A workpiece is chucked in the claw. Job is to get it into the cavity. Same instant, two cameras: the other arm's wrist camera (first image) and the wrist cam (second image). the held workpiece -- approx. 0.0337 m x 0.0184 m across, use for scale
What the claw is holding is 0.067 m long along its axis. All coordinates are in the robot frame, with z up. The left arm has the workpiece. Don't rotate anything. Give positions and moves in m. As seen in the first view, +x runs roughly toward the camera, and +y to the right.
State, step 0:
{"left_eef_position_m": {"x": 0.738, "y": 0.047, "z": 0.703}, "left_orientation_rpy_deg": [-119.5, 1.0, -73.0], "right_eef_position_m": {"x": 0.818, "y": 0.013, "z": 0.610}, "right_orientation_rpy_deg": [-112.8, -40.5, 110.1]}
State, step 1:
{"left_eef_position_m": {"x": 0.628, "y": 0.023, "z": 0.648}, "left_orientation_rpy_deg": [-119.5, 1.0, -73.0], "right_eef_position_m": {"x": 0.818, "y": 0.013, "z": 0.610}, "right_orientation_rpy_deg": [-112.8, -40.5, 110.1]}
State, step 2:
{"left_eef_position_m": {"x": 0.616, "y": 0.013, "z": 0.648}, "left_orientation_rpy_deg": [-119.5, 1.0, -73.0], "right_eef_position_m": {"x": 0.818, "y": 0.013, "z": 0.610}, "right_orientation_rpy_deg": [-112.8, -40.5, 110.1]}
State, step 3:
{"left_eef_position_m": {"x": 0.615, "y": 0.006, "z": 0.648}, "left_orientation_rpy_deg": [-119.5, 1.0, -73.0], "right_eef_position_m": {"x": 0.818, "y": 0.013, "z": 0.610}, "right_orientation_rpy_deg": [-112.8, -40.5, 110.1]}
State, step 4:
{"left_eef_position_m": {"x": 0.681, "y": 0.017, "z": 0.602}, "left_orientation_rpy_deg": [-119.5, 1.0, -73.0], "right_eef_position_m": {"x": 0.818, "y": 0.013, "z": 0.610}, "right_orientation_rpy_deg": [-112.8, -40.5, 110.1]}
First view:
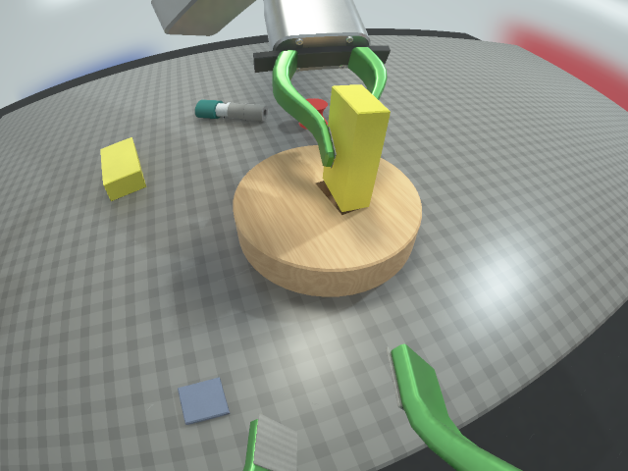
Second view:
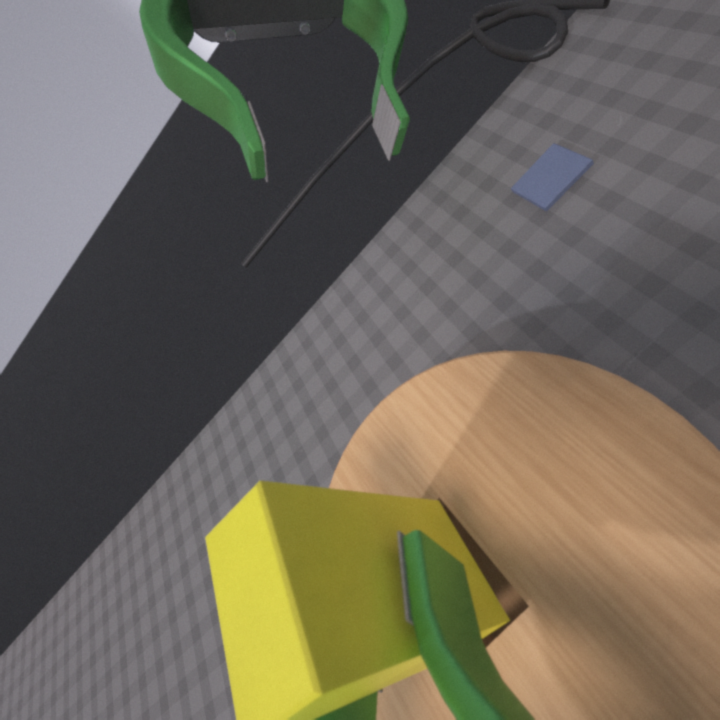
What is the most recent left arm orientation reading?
[-119.5, 1.0, -73.0]

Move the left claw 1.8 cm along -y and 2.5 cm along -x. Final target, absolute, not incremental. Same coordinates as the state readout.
{"x": 0.656, "y": -0.001, "z": 0.602}
